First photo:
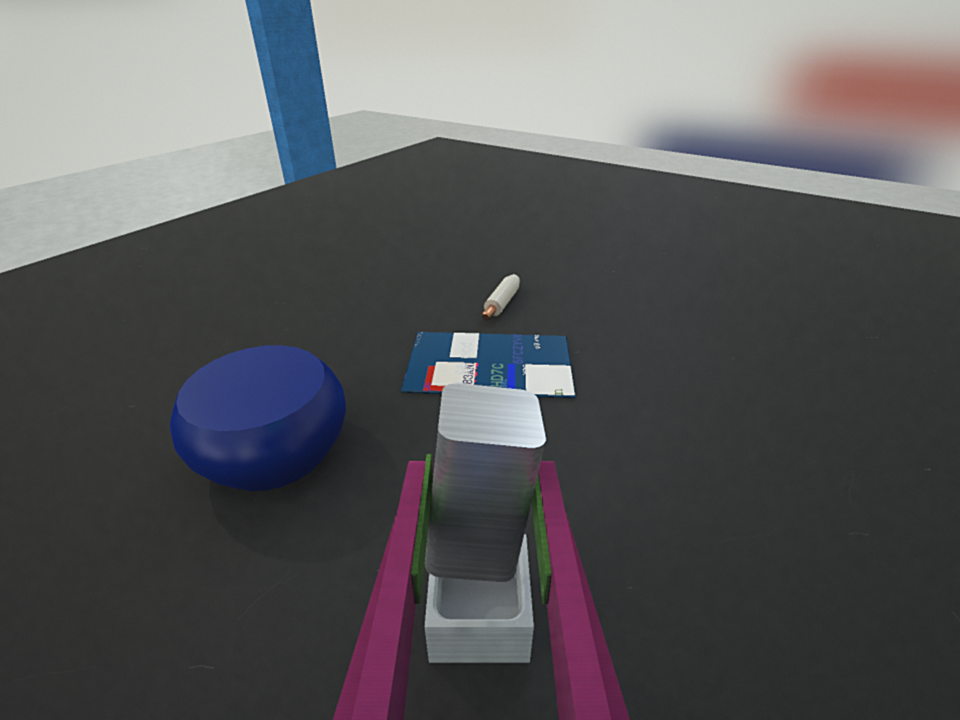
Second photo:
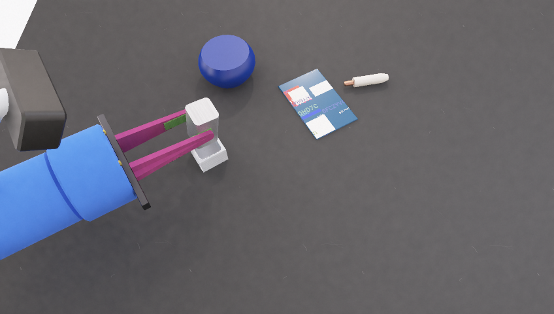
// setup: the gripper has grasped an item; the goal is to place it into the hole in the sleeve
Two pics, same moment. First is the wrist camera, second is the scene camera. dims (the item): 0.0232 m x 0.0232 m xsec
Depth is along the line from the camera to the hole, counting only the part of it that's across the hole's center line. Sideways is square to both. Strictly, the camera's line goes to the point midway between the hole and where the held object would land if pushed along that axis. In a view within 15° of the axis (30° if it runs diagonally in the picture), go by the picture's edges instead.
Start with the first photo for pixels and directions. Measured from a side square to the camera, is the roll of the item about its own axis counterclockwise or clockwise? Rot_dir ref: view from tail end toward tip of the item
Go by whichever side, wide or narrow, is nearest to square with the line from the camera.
counterclockwise
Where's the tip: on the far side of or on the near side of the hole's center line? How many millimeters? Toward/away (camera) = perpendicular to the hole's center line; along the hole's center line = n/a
far side, 0.1 mm
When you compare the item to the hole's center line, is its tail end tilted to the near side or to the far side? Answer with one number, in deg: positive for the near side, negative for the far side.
-7
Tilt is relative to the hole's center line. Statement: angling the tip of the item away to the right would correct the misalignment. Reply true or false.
true
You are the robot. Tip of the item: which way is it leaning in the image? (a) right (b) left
b
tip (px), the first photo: [470, 543]
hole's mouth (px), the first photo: [479, 577]
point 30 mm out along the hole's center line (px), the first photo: [479, 508]
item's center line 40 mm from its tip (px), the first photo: [490, 419]
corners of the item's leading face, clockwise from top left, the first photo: [430, 507], [511, 514], [517, 583], [423, 576]
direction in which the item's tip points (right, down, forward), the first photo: [-0.12, 0.87, 0.47]
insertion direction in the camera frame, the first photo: [0.00, 0.81, 0.58]
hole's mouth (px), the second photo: [206, 145]
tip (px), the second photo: [202, 135]
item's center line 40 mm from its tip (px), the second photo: [202, 112]
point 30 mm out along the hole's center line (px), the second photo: [200, 128]
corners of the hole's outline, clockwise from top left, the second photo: [190, 142], [211, 131], [222, 148], [201, 160]
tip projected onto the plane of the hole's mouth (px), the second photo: [205, 144]
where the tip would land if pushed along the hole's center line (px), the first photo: [471, 576]
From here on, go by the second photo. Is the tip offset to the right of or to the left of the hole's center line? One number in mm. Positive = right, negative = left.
-0.4
